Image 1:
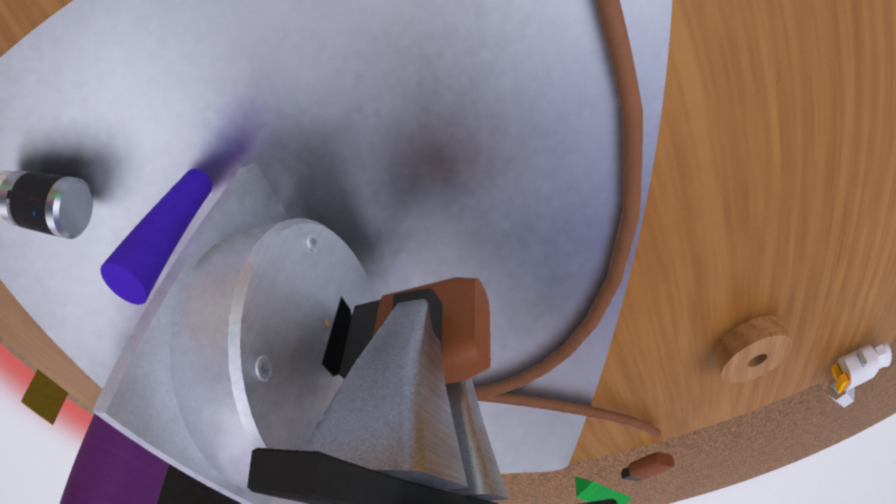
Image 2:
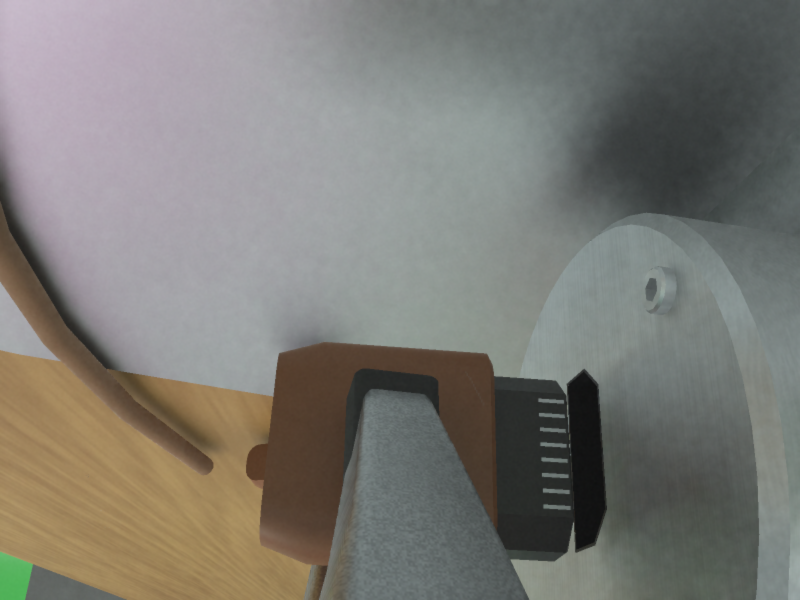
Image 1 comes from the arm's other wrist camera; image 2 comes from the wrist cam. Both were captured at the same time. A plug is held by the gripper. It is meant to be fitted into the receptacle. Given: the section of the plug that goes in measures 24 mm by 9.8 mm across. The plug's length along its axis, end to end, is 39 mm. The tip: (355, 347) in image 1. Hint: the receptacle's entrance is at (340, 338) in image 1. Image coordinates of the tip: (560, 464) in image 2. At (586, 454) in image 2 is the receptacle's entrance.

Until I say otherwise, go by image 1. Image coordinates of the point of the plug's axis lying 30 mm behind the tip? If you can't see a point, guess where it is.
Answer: (449, 329)
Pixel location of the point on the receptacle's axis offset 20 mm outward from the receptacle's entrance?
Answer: (401, 331)
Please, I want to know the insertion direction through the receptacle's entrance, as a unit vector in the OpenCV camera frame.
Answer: [-0.95, 0.18, 0.24]
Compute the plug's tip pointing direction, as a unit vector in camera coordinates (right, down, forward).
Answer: [-0.92, 0.25, 0.31]
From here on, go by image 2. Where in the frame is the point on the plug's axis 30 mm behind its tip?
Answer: (341, 450)
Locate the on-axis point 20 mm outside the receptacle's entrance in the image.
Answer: (448, 441)
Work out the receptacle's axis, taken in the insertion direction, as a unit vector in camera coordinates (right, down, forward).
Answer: [0.98, 0.12, 0.17]
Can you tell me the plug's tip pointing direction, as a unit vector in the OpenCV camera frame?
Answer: [0.99, 0.08, 0.07]
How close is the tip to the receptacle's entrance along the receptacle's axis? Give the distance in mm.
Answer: 4.7 mm
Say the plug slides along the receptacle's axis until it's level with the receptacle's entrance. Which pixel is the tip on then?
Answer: (592, 467)
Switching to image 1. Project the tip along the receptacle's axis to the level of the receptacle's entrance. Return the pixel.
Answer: (341, 348)
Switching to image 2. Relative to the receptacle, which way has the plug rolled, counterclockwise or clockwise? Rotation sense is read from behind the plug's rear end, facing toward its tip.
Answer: counterclockwise
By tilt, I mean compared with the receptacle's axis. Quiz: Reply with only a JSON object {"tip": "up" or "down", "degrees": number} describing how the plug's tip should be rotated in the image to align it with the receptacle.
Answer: {"tip": "down", "degrees": 1.9}
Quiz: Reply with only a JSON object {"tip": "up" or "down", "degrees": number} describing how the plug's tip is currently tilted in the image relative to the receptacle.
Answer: {"tip": "up", "degrees": 1.9}
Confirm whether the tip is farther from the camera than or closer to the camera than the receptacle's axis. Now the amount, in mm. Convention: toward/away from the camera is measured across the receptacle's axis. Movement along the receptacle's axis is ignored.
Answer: closer, 2.5 mm
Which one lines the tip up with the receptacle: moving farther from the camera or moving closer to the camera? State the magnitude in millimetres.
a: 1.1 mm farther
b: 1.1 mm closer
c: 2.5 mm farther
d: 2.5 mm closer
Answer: c
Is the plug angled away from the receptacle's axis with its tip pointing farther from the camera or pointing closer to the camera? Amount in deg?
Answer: closer, 5.9 degrees
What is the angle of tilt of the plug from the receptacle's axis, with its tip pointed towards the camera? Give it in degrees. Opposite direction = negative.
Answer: 5.9
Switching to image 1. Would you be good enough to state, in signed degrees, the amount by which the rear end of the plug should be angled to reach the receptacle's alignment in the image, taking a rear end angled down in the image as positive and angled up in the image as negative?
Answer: +3.7°
